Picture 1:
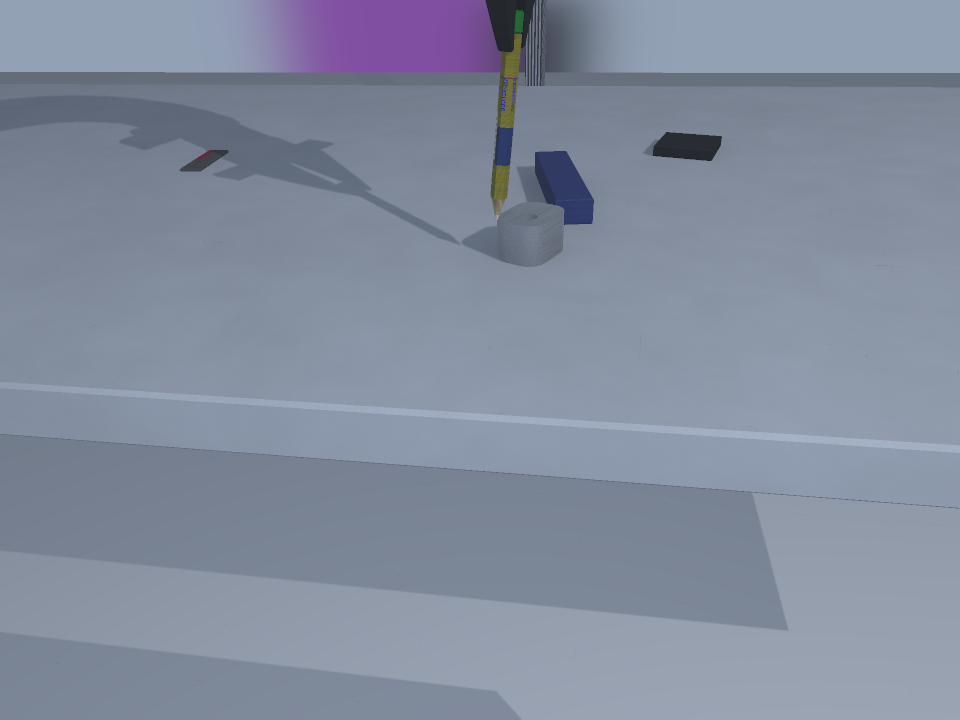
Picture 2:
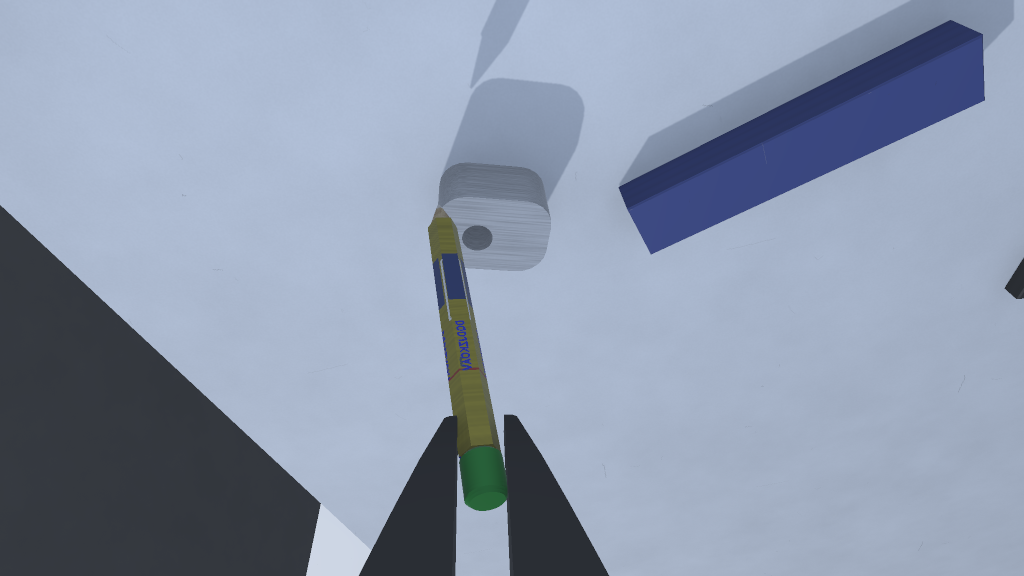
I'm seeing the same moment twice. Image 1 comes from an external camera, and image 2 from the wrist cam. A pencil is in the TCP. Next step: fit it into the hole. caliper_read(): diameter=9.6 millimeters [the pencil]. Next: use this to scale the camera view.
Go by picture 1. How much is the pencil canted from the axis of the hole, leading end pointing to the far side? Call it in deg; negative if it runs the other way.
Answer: -5
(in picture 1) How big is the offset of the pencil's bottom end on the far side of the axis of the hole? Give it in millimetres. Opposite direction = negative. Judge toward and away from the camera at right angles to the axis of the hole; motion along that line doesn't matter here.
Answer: -6
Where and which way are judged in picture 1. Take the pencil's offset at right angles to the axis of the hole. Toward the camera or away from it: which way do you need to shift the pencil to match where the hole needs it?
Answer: Away
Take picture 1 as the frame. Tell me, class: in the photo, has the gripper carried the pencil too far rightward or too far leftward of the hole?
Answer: It has carried it too far leftward.
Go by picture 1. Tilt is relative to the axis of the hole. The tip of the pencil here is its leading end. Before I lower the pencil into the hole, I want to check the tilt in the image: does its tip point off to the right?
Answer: No
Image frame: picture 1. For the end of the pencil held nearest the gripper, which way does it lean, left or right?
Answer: right
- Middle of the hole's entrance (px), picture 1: (528, 216)
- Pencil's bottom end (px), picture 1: (496, 219)
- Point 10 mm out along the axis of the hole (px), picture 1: (528, 199)
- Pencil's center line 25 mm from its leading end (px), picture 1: (500, 175)
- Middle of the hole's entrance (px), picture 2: (477, 238)
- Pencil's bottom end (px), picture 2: (438, 205)
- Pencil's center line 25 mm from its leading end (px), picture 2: (446, 251)
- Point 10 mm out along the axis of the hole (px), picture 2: (477, 254)
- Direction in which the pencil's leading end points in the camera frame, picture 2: [-0.18, -0.66, 0.73]
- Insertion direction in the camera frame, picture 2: [-0.06, -0.63, 0.77]
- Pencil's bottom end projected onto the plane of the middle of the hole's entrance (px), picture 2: (438, 205)
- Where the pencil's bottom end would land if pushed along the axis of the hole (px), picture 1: (496, 220)
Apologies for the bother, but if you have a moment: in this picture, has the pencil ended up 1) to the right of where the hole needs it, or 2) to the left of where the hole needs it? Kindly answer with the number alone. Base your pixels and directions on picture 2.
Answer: 2
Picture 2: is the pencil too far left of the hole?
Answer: yes
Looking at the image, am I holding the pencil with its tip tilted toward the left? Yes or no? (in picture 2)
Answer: Yes
